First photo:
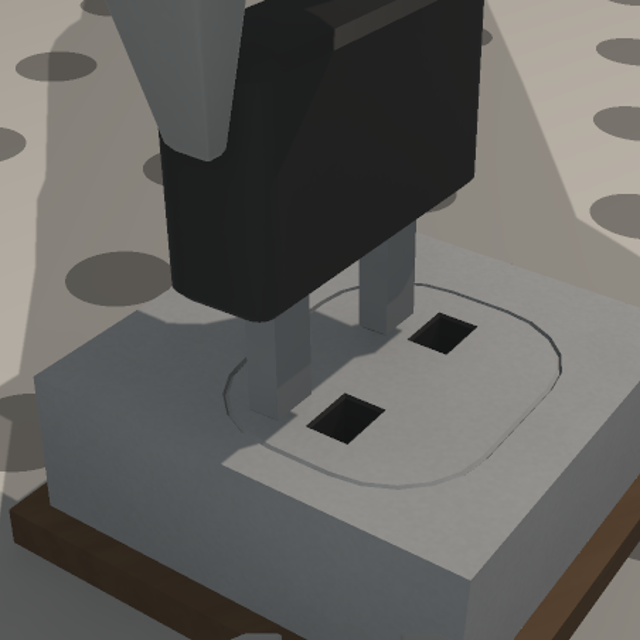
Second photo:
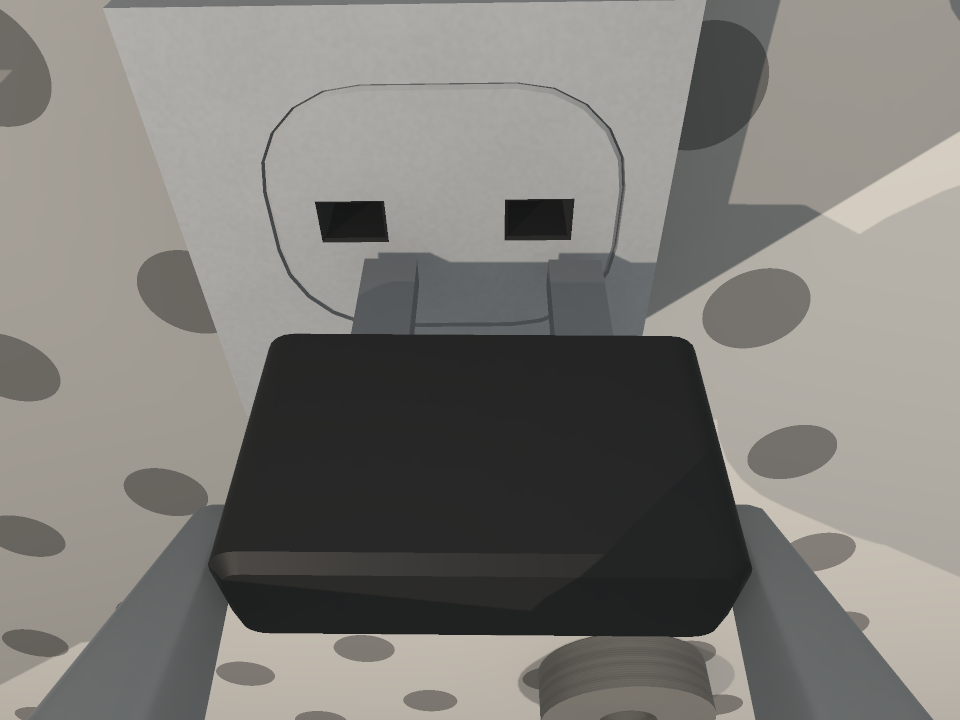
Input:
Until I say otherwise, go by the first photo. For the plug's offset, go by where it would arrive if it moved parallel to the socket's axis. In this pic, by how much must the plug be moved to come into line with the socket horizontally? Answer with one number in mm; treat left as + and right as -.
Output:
-7.3 mm
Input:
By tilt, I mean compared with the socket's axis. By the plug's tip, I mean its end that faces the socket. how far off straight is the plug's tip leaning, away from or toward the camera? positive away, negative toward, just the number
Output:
-2°
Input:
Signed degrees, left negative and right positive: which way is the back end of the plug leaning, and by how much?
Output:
-2°
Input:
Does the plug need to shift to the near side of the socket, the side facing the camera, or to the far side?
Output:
far
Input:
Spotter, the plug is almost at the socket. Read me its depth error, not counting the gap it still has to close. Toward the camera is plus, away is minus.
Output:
+0.7 mm
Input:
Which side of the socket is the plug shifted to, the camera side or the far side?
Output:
The camera side, 0.7 mm.
